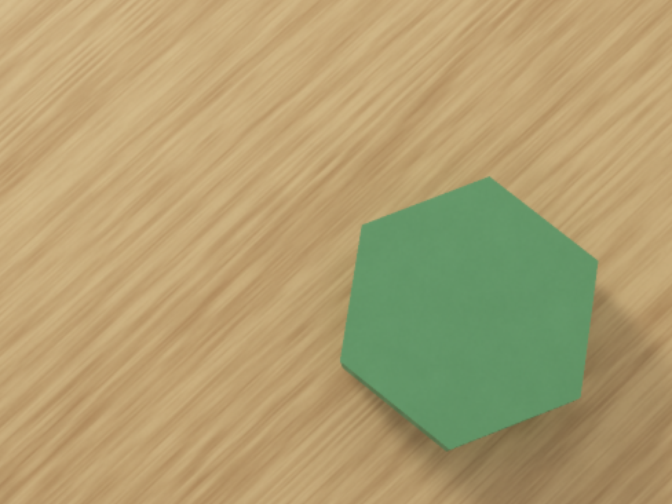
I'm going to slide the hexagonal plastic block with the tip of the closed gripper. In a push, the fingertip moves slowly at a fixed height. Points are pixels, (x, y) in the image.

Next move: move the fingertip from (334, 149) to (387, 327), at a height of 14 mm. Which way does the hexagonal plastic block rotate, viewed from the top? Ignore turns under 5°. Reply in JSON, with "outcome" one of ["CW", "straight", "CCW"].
{"outcome": "CCW"}
